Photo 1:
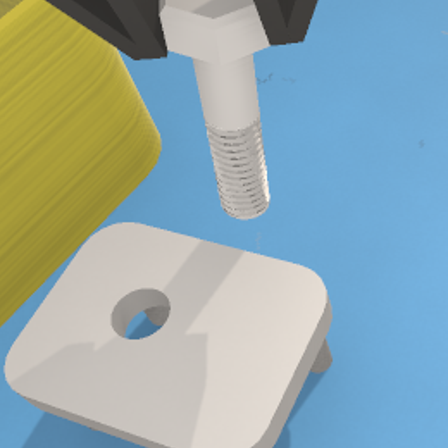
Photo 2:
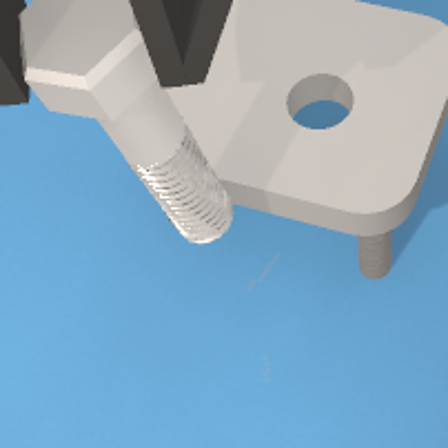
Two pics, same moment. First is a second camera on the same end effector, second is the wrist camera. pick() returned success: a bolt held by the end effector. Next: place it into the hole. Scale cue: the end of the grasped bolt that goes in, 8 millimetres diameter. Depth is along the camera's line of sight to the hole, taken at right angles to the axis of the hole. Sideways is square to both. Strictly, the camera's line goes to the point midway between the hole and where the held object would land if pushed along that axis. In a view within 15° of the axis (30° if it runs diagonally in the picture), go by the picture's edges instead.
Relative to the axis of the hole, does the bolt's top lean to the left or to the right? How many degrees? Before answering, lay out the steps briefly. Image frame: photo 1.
Bottom at (245, 203)
30 mm back along its center line: (218, 29)
If it were straight, that would be at (180, 40)
The difference has a component of 38.5 px to the right
At about 7.92 px/mm, that's 38.5 / 7.92 = 4.9 mm
Its top leans asin(4.9 / 30) = 9° that way, so its bottom points to the left
=> right, 9 deg

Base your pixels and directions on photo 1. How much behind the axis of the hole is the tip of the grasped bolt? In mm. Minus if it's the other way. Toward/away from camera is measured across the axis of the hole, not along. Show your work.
Photo 1: bottom at (245, 203), hole at (140, 313)
Photo 2: bottom at (205, 217), hole at (320, 101)
Let g be the gap along the axis, d the offset away from photo 1's camera, and s the offset to the right in photo 1
s ≈ 22.6 mm
In photo 1 it looks 5.3 mm out along the axis: 0.65 g + 0.75 d - 0.12 s = 5.3
In photo 2 it looks -12.1 mm out along the axis: 0.66 g - 0.67 d - 0.34 s = -12.1
Solving: g = 2.2 mm, d = 8.8 mm
=> 8.8
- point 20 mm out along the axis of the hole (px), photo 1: (77, 229)
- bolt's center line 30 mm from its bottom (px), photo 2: (102, 59)
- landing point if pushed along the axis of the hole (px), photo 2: (209, 227)
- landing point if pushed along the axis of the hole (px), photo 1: (249, 212)
